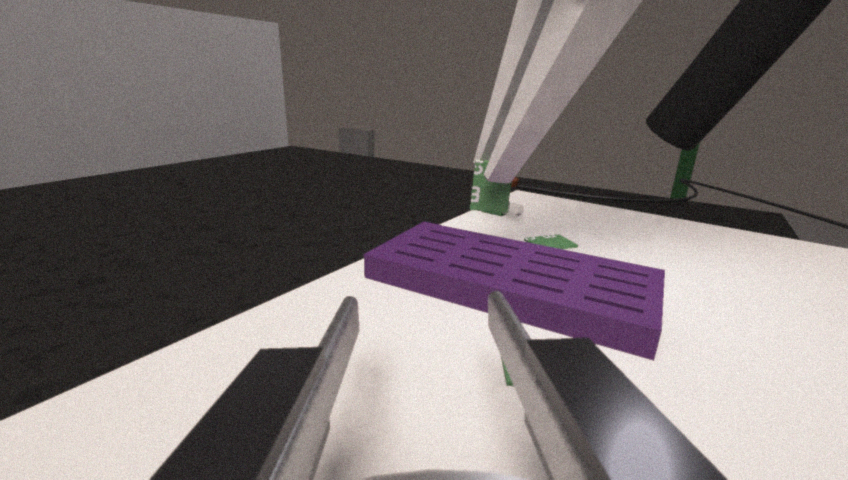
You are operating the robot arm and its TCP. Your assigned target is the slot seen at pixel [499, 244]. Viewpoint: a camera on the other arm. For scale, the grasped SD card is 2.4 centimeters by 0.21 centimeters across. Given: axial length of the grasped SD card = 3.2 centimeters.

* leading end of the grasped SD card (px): (488, 211)
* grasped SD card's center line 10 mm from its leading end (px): (490, 196)
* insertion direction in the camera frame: [-0.03, 0.93, 0.36]
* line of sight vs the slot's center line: 69.2°
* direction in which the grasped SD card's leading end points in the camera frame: [-0.07, 0.93, 0.37]
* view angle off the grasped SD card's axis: 72.9°
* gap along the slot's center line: 20.6 mm
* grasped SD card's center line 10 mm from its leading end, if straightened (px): (489, 195)
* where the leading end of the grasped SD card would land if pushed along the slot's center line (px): (485, 240)

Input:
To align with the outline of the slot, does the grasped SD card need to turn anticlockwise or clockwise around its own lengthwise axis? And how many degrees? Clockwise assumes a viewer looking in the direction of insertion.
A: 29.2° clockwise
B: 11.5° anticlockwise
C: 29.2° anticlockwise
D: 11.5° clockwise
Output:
A

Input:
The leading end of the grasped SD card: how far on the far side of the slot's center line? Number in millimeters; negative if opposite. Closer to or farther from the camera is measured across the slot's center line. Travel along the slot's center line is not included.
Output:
4.2

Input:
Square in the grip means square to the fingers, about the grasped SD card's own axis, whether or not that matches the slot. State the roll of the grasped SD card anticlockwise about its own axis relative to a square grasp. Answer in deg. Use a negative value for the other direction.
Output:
-21.6
